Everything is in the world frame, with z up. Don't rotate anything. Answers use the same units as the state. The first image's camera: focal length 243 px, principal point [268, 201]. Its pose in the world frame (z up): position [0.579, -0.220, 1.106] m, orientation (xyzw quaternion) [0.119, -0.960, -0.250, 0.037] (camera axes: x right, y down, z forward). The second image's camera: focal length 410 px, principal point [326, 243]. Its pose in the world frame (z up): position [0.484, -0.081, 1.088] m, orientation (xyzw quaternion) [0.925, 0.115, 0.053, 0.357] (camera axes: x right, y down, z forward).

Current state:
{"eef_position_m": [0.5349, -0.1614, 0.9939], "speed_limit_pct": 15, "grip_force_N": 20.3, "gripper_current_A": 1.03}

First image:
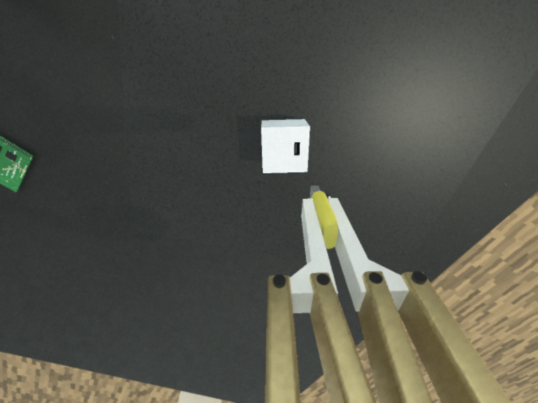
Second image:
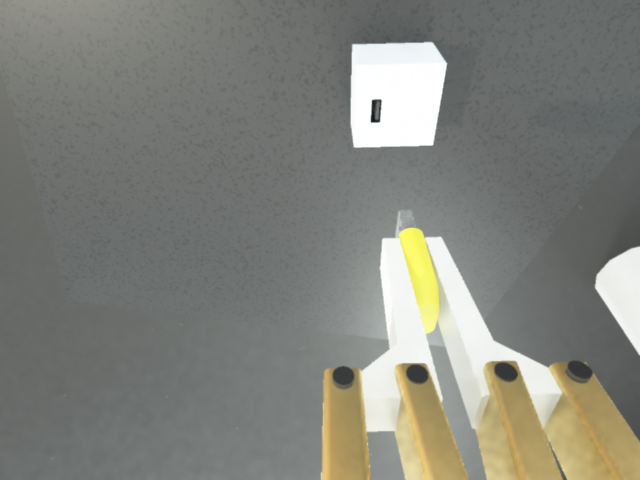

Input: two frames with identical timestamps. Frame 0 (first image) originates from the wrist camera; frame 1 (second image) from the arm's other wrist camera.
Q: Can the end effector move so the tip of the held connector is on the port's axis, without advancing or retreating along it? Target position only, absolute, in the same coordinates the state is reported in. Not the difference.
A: [0.5350, -0.1614, 0.9939]

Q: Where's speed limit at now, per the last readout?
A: 15%

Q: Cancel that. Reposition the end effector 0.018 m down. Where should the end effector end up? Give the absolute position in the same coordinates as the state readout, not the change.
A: [0.5349, -0.1614, 0.9759]
